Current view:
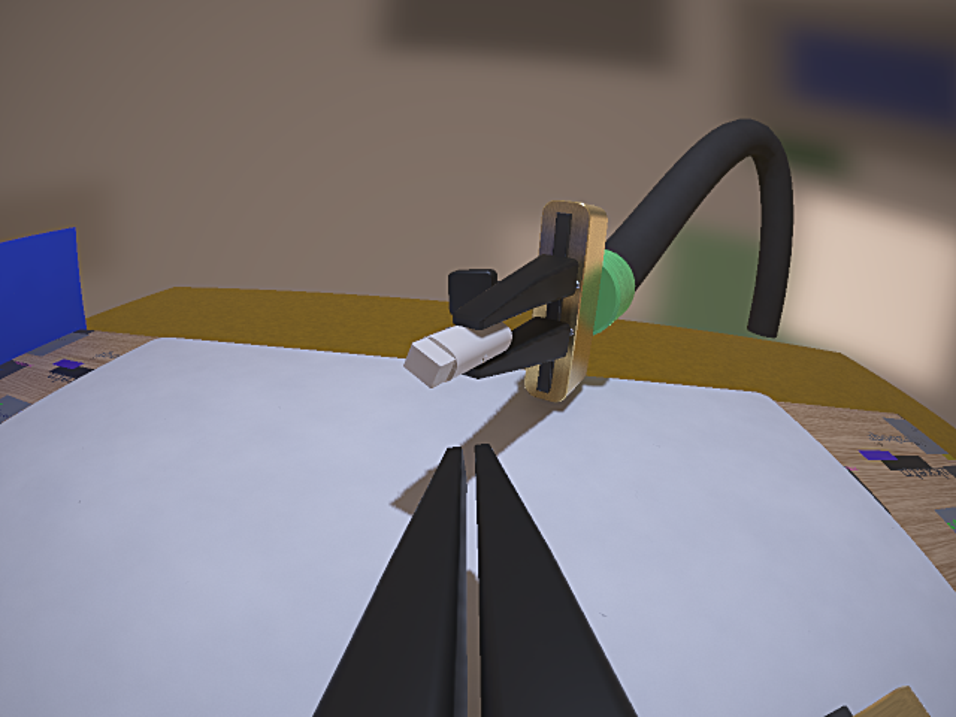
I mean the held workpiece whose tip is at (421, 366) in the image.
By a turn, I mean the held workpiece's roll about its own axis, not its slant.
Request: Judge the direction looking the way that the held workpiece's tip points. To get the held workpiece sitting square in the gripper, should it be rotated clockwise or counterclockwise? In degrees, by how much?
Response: Clockwise, 22°
